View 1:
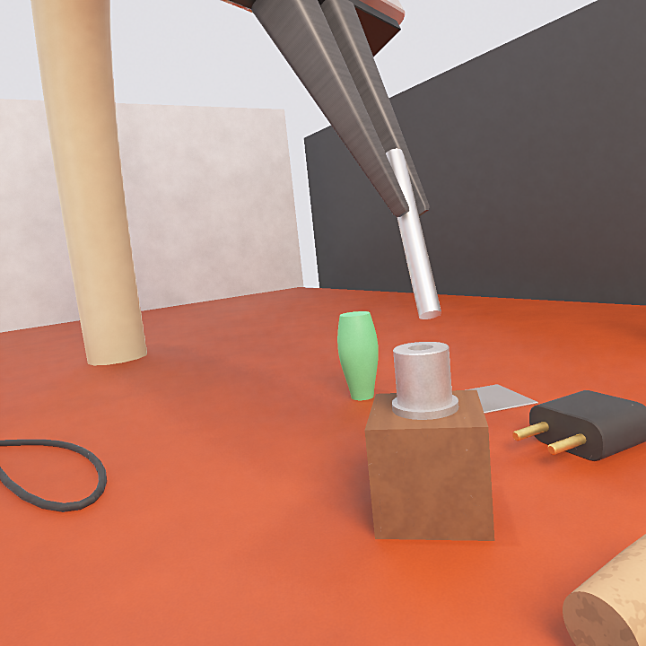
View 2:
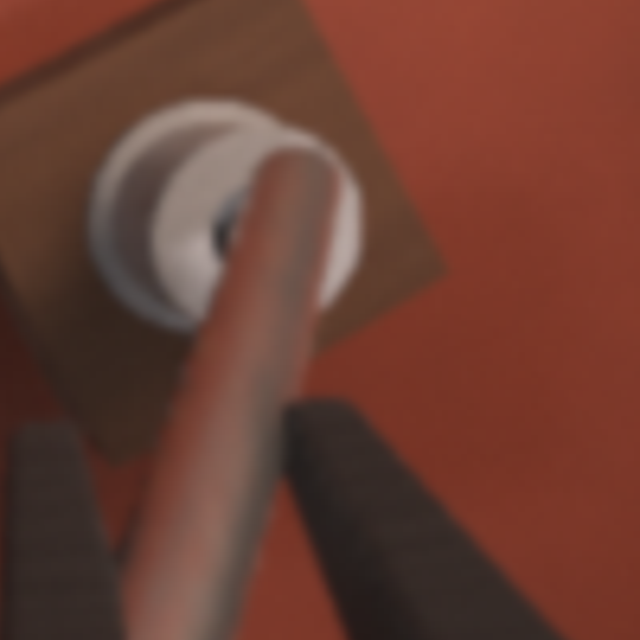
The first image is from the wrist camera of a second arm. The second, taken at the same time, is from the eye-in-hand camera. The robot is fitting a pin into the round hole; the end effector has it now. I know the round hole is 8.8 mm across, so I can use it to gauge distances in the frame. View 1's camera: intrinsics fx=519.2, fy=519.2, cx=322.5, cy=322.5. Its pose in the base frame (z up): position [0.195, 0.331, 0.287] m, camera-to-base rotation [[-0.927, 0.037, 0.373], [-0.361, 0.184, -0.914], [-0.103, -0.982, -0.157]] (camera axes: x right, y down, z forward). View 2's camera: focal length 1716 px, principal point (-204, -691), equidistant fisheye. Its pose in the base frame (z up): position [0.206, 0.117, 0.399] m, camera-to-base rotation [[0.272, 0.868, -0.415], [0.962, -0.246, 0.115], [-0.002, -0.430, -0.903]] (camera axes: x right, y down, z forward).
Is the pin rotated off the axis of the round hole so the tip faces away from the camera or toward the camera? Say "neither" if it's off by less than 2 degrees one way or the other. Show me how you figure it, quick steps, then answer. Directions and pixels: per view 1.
If it were straight, the pin would be seen about 81° from end-on
It's seen about 109° from end-on
Its rear end leans 109 - 81 = 28° away from the camera, so its tip points toward the camera
Answer: Toward

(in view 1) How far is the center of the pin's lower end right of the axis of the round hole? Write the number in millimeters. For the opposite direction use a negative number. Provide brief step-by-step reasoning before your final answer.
Tip at (430, 315), round hole at (420, 347)
Gap along the axis ≈ 11.7 mm
Pushed straight in, it lands at (432, 348)
Its miss has a component of 12.0 px right
Scale that way ≈ 2.89 px/mm
Offset = 12.0 / 2.89 = 4.2 mm
Answer: 4.2

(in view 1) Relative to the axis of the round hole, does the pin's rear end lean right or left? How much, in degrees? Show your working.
Tip at (430, 315)
50 mm back along its center line: (402, 194)
If it were straight, that would be at (419, 166)
The difference has a component of 19.3 px left
At about 2.87 px/mm, that's 19.3 / 2.87 = 6.7 mm
Its rear end leans asin(6.7 / 50) = 8° that way, so its tip points right
Answer: Left, 8 degrees

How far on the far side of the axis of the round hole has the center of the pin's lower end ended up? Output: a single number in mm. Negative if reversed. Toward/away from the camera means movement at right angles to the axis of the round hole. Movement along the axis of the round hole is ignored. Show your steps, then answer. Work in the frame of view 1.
View 1: tip at (430, 315), round hole at (420, 347)
View 2: tip at (295, 187), round hole at (258, 232)
Let g be the gap along the axis, d the offset away from view 1's camera, and s the offset to the right in view 1
s ≈ 4.1 mm
In view 1 it looks 10.9 mm out along the axis: 0.98 g + 0.22 d = 10.9
In view 2 it looks -4.4 mm across the axis (down is positive): 0.75 d - 0.66 s = -4.4
Solving: g = 11.6 mm, d = -2.3 mm
Answer: -2.3
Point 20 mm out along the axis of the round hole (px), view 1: (416, 291)
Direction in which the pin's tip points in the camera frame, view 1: [0.14, 0.93, -0.35]
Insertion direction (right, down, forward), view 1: [0.10, 0.98, 0.16]
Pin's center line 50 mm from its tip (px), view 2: (194, 536)
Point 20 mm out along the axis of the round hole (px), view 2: (324, 251)
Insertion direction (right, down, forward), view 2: [0.00, 0.43, 0.90]
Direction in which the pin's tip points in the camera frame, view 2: [0.37, 0.07, 0.93]
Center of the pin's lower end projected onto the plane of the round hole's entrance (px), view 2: (259, 180)

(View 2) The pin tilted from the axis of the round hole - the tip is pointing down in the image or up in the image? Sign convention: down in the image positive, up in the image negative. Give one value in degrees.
-26
